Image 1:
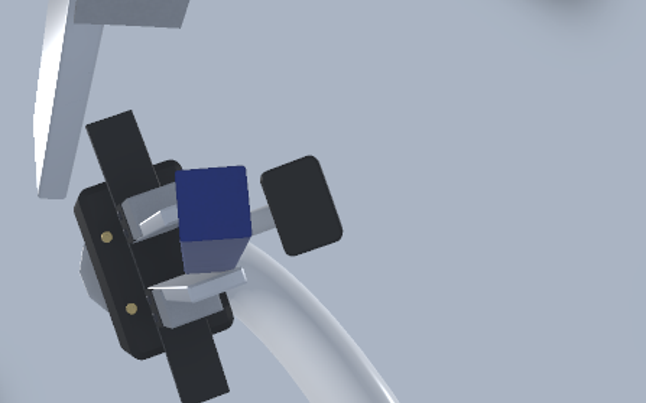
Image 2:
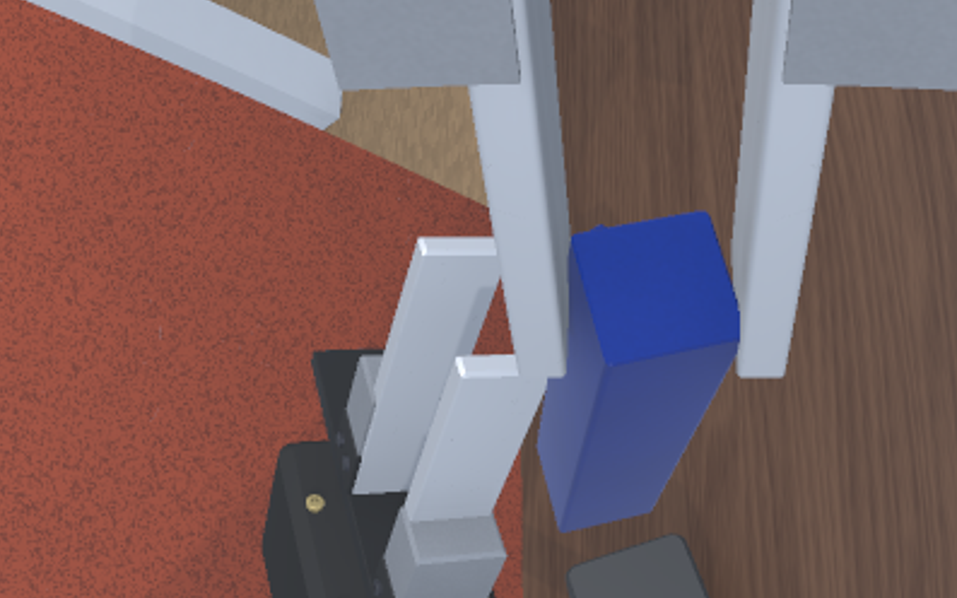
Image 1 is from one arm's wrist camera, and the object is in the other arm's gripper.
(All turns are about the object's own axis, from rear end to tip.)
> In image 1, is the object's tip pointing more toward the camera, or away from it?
Toward

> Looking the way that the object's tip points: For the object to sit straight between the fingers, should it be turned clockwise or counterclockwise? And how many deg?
16° clockwise

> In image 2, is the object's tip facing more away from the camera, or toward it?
Away

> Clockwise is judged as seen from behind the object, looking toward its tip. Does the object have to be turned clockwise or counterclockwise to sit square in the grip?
Clockwise
